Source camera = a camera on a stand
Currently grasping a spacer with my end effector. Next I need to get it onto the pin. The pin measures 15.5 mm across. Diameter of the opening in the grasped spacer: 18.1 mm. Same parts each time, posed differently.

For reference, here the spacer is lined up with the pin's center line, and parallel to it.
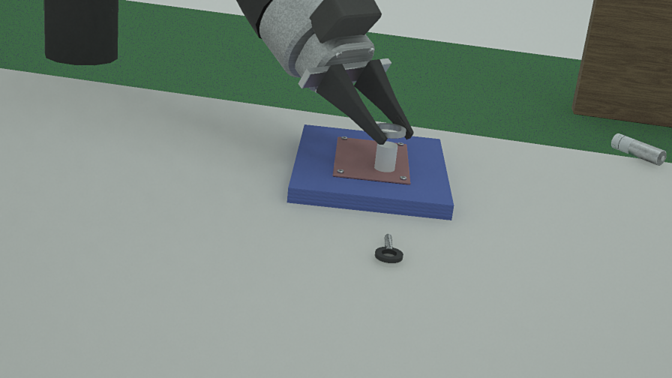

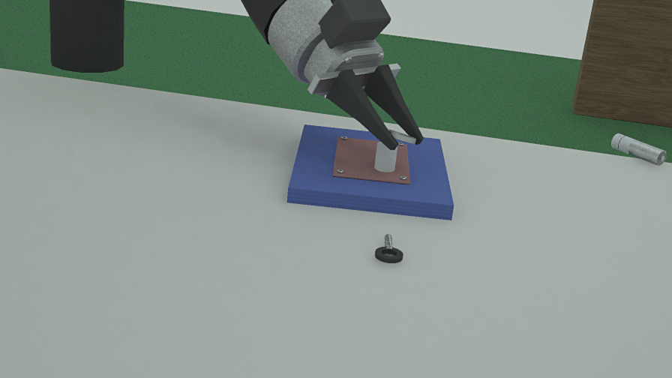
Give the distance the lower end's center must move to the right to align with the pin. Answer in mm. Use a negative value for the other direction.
-7.8
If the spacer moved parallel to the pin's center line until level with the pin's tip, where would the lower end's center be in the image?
[397, 148]

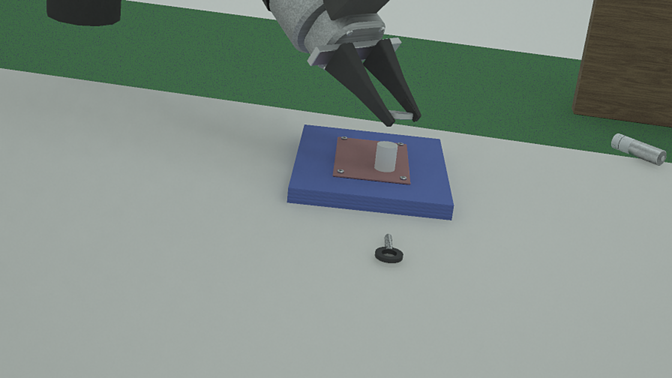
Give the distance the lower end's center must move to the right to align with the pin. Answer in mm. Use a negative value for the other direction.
-3.6
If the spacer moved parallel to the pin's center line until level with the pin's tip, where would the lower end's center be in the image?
[392, 145]

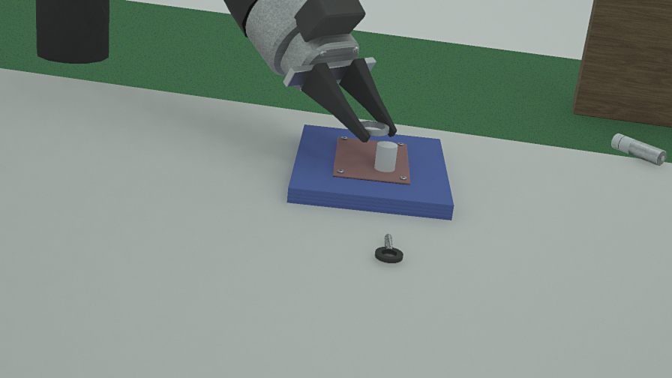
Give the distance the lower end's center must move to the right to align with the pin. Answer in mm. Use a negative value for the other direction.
12.5
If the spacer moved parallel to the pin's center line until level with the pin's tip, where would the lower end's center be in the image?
[371, 139]

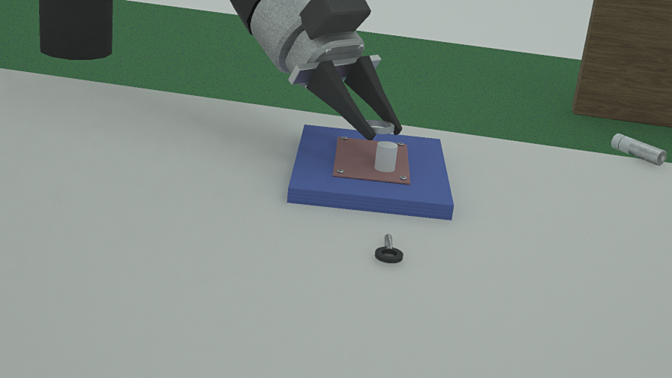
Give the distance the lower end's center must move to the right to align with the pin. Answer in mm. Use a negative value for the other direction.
8.9
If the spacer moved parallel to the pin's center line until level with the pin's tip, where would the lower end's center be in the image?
[376, 139]

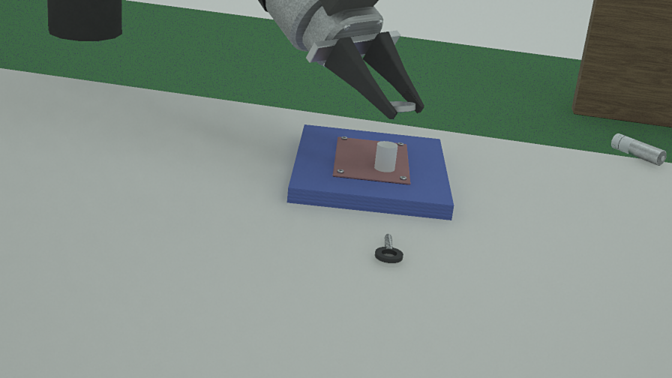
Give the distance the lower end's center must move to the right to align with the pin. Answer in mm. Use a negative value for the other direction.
-4.8
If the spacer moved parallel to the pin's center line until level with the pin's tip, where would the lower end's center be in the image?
[393, 147]
